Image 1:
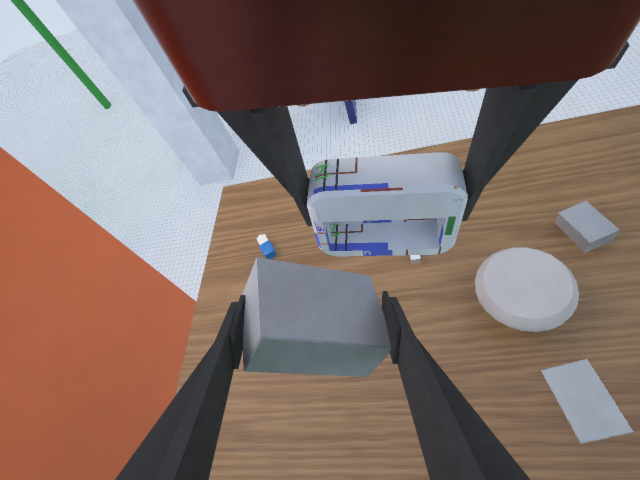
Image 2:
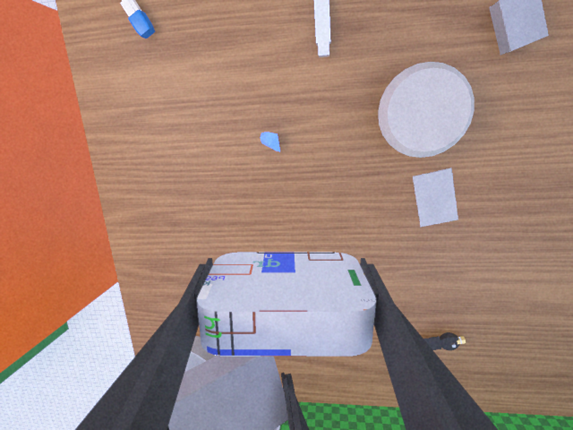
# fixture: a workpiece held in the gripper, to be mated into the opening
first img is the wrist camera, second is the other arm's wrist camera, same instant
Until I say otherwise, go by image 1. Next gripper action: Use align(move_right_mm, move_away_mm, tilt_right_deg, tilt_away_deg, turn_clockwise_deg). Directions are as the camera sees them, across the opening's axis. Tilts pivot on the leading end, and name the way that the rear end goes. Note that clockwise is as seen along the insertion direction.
align(26.1, 1.2, -14, 14, -32)
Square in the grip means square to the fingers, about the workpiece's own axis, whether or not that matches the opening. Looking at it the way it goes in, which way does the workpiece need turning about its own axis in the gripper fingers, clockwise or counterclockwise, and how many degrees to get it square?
22° counterclockwise
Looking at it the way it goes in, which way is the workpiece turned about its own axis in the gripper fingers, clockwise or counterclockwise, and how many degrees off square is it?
22° clockwise
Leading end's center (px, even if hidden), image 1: (307, 283)
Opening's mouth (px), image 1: (383, 236)
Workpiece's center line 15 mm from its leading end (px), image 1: (313, 319)
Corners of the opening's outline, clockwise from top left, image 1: (322, 222), (446, 217), (439, 248), (329, 251)
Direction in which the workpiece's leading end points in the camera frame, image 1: [-0.16, -0.67, 0.73]
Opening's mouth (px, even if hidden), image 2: (284, 310)
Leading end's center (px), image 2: (214, 367)
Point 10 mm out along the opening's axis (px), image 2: (284, 334)
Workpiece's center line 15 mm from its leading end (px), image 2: (226, 404)
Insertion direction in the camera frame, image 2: [0.00, -0.96, -0.29]
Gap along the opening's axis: 21.3 mm
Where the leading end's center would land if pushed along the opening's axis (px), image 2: (210, 317)
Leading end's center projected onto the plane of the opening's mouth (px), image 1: (312, 231)
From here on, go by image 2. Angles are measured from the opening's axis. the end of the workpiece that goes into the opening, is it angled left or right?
left
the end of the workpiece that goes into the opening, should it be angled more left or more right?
right
